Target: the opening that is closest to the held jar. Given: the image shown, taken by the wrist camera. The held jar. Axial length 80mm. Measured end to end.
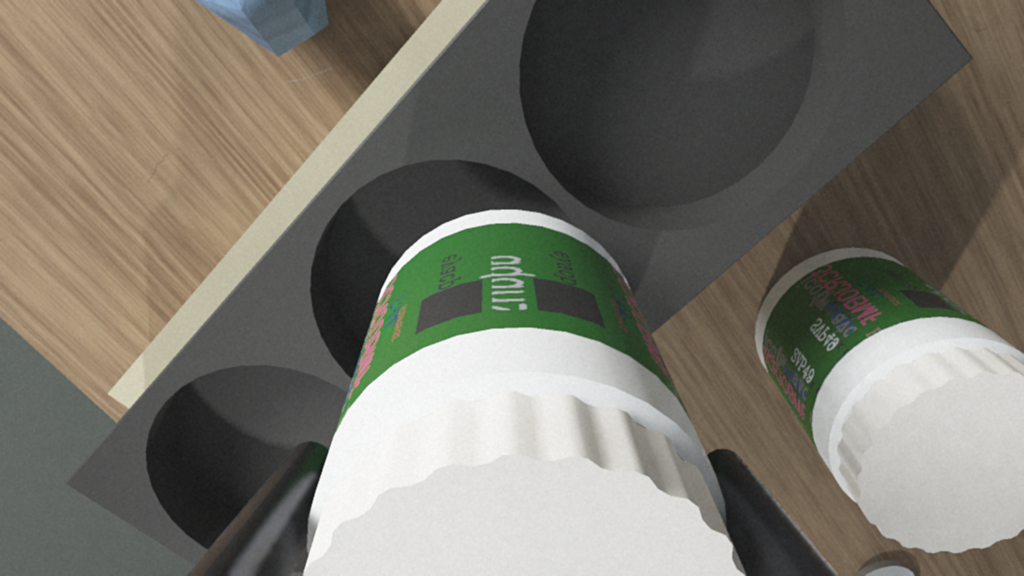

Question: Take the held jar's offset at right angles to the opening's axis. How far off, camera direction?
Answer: 1.4 mm too far from the camera.

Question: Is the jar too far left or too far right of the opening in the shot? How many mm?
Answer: Right, 12.4 mm

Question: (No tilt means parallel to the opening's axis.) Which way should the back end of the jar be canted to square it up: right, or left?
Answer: It should be canted left.
